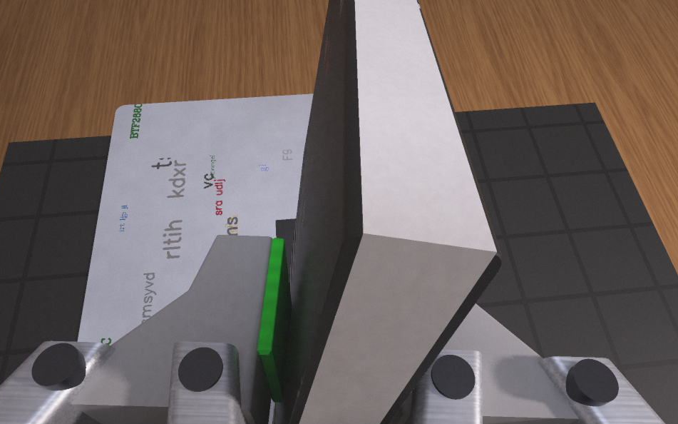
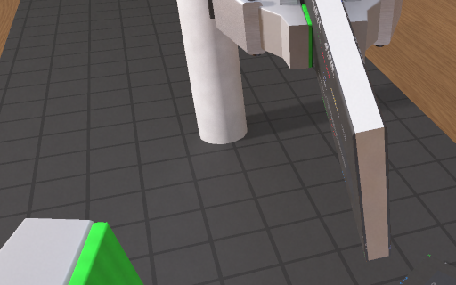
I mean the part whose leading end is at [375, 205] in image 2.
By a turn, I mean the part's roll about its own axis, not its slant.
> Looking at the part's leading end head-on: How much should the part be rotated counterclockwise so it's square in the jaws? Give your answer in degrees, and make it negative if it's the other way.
-9
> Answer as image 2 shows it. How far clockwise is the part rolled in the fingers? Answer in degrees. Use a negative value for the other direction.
-9
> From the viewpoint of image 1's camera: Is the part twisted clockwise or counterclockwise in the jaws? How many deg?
clockwise, 9 deg
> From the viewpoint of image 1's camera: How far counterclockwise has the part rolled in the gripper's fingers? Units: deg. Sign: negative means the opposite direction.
-9
